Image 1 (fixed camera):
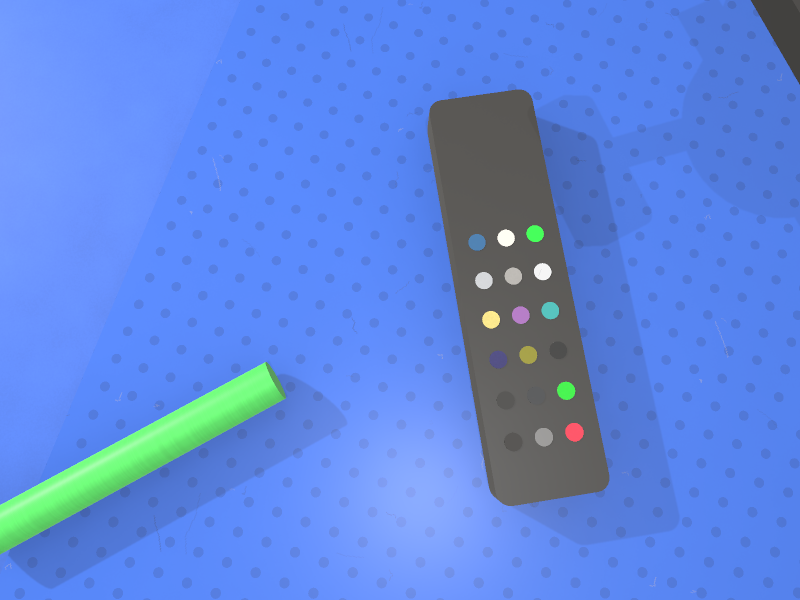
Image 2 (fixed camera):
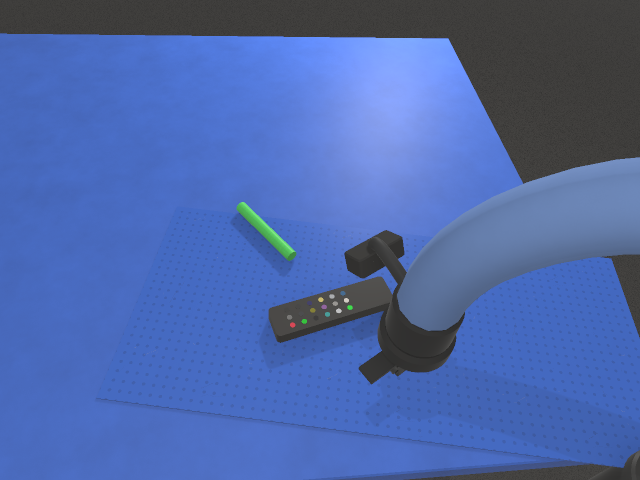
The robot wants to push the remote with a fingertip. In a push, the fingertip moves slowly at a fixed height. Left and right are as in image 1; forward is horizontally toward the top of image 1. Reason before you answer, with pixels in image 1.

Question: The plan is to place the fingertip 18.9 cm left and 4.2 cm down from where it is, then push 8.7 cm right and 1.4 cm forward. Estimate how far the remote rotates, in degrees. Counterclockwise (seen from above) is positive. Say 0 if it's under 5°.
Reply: Center of mass: (511, 290)
Path: (341, 169) to (544, 140)
Looking along the push, its line passes 6.2 cm left of the center of mass.
Pushing on the left turns it clockwise.
Answer: -32
